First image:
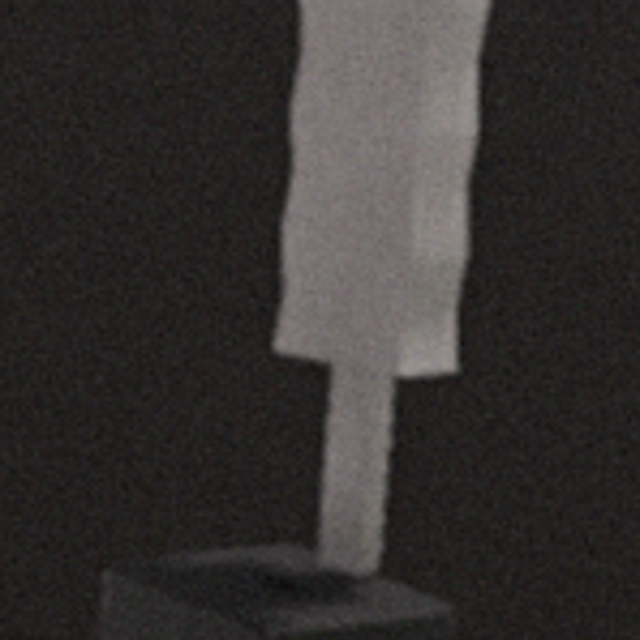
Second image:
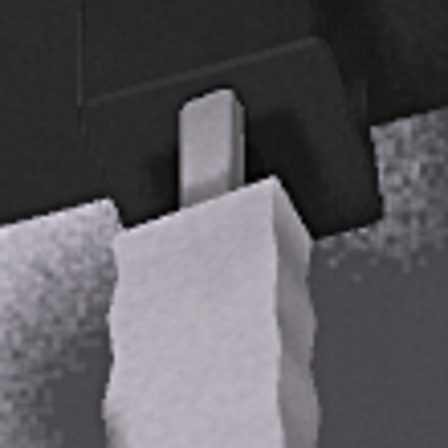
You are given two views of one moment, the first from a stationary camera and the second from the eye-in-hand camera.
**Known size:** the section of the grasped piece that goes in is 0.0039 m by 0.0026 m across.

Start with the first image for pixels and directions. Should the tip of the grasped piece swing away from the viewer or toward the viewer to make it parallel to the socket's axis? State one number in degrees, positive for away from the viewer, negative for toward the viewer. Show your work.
If it were straight, the grasped piece would be seen about 76° from end-on
It's seen about 78° from end-on
Its tail end leans 78 - 76 = 2° away from the viewer, so its tip points toward the viewer
Answer: 2
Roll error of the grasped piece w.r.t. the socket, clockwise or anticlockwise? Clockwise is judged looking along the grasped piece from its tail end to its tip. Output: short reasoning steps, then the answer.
Across its tip, its midline runs from (326, 561) to (368, 572)
Matched to the socket, that would run from (329, 560) to (366, 572)
So it's rolled about 8° anticlockwise
Answer: Anticlockwise
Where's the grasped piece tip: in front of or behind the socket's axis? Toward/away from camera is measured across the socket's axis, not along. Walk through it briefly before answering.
The first image: tip at (347, 566), socket at (279, 583)
The second image: tip at (212, 109), socket at (233, 166)
Let g be the gap along the axis, d the offset away from the first image's camera, and s the offset to the right in the first image
s ≈ 4.5 mm
In the first image it looks 1.6 mm out along the axis: 0.97 g + 0.24 d = 1.6
In the second image it looks -1.1 mm across the axis (right is positive): -0.89 d + 0.46 s = -1.1
Solving: g = 0.8 mm, d = 3.6 mm
Answer: Behind
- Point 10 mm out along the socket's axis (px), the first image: (294, 440)
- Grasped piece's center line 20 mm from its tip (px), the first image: (371, 277)
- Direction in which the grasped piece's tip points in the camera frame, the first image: [-0.06, 0.96, 0.27]
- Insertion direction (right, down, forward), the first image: [-0.09, 0.95, 0.31]
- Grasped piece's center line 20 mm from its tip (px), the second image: (211, 293)
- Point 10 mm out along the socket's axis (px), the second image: (239, 254)
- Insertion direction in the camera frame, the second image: [0.00, -0.59, 0.81]
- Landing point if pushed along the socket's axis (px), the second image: (212, 102)
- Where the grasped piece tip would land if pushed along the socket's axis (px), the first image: (346, 577)
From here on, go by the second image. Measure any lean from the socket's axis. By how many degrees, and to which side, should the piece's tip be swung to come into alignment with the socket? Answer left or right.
2 degrees, left
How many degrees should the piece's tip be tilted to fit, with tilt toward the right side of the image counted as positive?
-2°
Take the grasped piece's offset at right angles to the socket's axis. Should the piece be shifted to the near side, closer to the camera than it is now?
No
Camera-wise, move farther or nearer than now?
Farther
